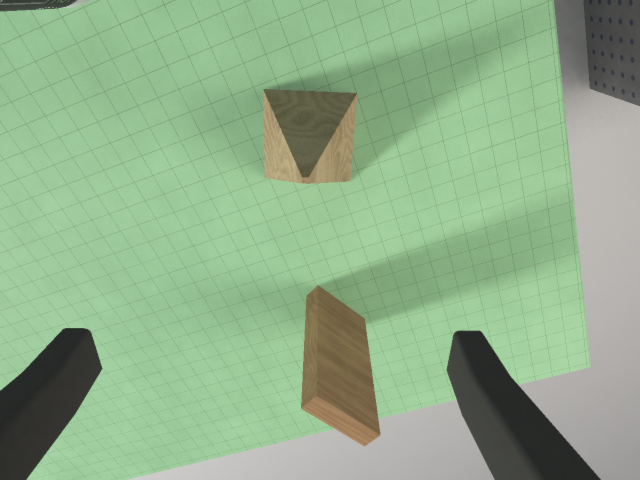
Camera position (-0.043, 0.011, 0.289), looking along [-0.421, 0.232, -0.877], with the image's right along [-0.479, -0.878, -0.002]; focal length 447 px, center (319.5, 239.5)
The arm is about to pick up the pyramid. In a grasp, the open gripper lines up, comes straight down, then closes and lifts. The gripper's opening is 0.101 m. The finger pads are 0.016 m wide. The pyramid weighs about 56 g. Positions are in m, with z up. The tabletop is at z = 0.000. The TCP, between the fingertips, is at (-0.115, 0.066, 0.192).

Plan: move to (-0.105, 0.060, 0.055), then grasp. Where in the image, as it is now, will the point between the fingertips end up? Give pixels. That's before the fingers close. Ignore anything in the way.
(297, 158)

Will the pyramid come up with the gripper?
Yes.
